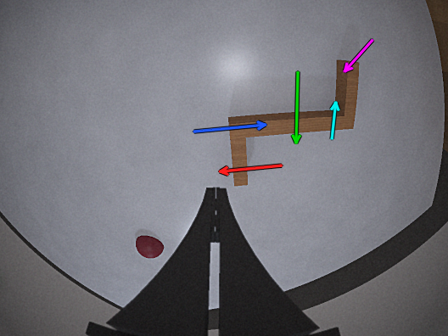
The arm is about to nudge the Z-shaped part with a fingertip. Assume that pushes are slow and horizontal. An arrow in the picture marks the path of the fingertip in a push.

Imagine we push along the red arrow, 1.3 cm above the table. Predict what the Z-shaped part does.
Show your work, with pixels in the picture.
The push goes from [281, 165] to [220, 171].
In the picture, it goes mostly left.
The center of mass is at [295, 122].
The push's line passes below the center of mass.
Pushing left, below the center of mass, turns it clockwise.
Answer: It slides, and turns clockwise by about 10° (seen from above).
